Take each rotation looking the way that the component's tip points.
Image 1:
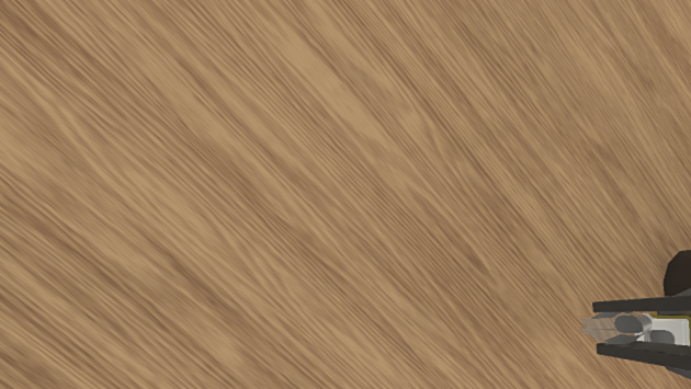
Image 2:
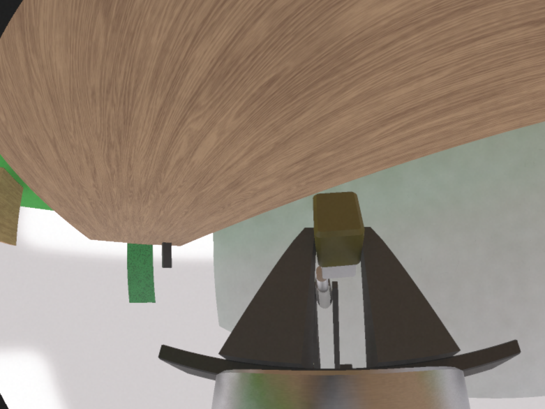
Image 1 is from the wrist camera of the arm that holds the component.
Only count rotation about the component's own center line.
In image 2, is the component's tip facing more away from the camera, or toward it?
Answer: Toward
